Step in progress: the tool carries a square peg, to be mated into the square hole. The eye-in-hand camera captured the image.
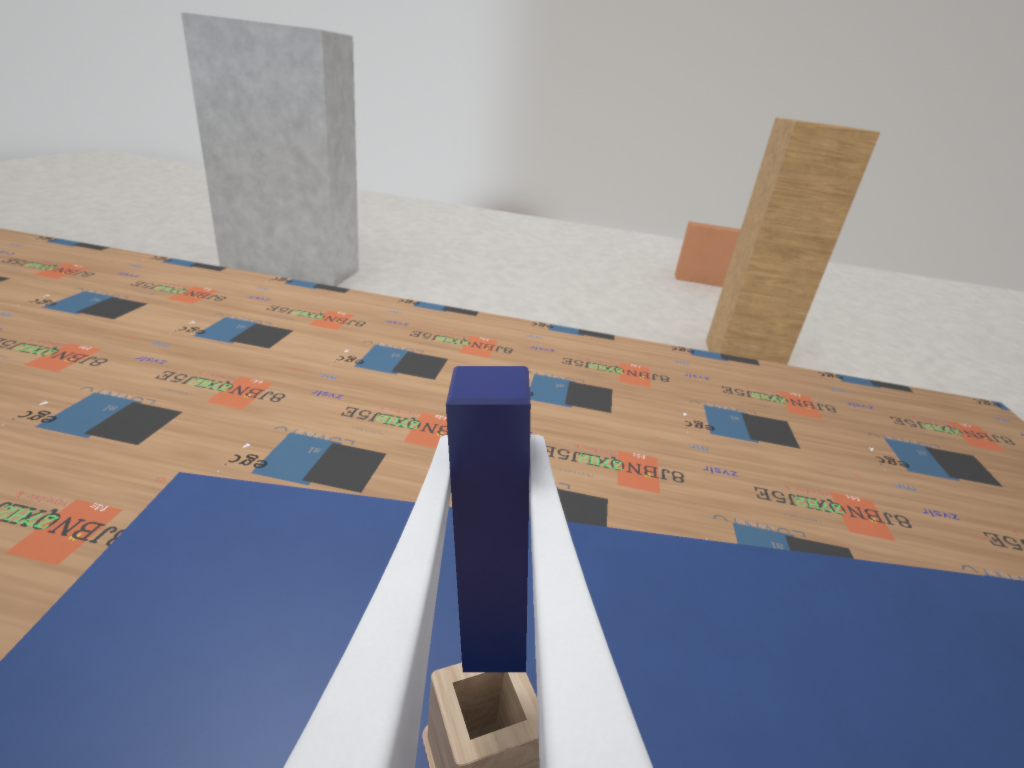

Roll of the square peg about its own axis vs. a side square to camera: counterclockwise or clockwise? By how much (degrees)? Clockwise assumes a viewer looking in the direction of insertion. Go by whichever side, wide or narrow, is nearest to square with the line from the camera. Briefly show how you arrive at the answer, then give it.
Across its bottom, its midline runs from (468, 646) to (521, 646)
Square to the camera, that would run from (468, 648) to (521, 645)
So it's rolled about 3° clockwise
=> Clockwise, 3°
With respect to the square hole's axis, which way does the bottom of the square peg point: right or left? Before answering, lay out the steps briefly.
Bottom at (495, 646)
50 mm back along its center line: (492, 533)
If it were straight, that would be at (511, 539)
The difference has a component of 19.4 px left
At about 3.39 px/mm, that's 19.4 / 3.39 = 5.7 mm
Its tail end leans asin(5.7 / 50) = 7° that way, so its bottom points right
=> Right
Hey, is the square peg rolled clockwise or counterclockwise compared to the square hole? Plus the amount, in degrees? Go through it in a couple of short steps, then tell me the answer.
Across its bottom, its midline runs from (468, 646) to (521, 646)
Matched to the square hole, that would run from (469, 655) to (519, 638)
So it's rolled about 22° clockwise
=> Clockwise, 22°
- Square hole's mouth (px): (488, 700)
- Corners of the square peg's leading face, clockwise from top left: (470, 624), (521, 624), (522, 671), (466, 671)
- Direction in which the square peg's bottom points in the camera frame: [0.00, 0.89, 0.46]
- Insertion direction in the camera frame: [-0.11, 0.87, 0.49]
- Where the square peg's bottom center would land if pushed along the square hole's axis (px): (487, 697)
